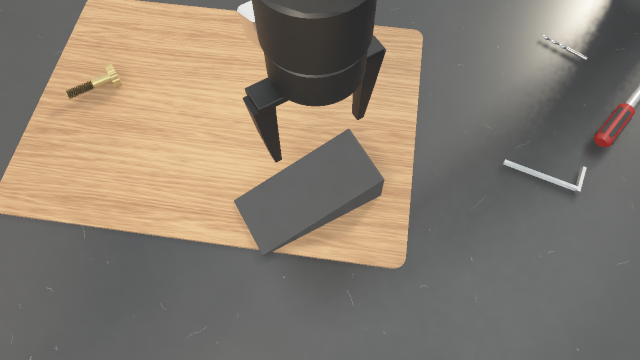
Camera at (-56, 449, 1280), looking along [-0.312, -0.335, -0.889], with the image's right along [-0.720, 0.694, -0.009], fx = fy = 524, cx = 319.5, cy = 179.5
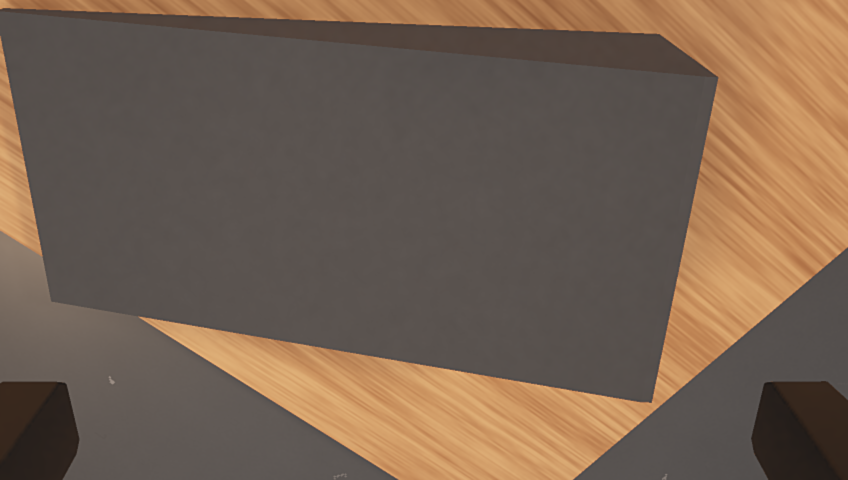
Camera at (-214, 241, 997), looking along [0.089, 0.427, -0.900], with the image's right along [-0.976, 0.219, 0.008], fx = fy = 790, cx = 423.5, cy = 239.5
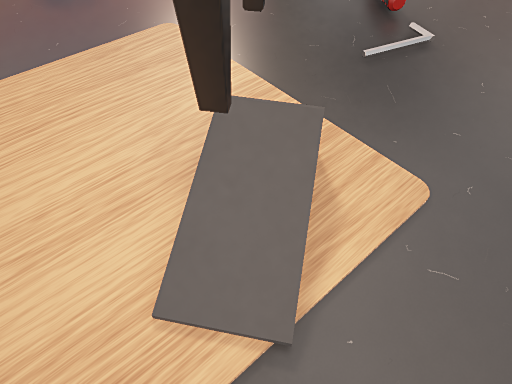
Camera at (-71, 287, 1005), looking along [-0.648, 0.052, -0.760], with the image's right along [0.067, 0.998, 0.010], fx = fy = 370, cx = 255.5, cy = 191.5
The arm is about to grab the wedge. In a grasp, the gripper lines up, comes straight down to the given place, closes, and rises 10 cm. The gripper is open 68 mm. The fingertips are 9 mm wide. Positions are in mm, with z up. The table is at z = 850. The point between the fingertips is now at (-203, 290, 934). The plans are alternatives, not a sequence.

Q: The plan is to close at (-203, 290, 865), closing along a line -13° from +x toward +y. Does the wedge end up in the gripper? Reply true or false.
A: false

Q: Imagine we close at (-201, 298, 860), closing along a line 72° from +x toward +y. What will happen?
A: It's held firmly, and lifts cleanly.

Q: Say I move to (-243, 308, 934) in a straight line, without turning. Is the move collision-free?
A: Yes.
